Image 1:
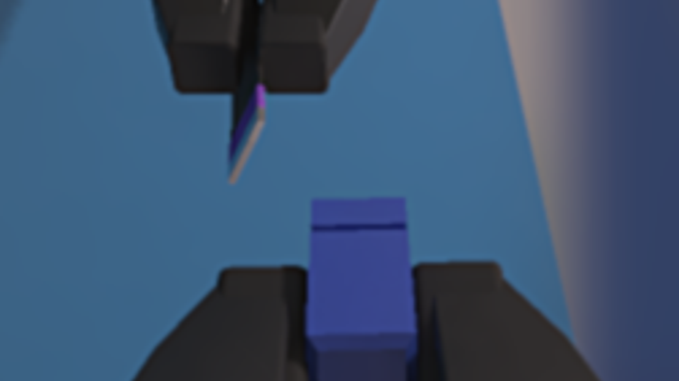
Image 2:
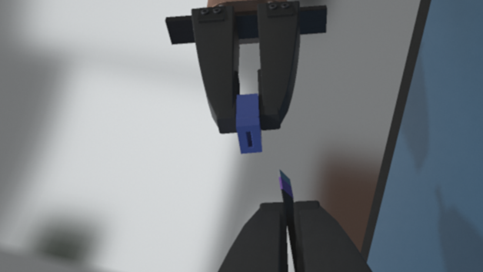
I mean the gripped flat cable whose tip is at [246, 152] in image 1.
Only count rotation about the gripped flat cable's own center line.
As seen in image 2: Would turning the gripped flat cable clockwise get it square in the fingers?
Yes
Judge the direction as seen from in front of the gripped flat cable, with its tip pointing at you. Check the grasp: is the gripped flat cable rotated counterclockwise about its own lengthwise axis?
No
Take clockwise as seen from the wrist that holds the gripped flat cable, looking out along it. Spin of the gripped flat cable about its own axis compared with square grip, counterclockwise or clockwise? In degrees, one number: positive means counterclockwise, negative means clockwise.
26
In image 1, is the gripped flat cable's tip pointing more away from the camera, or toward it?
Toward
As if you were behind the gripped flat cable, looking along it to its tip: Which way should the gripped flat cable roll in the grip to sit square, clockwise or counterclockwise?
Clockwise
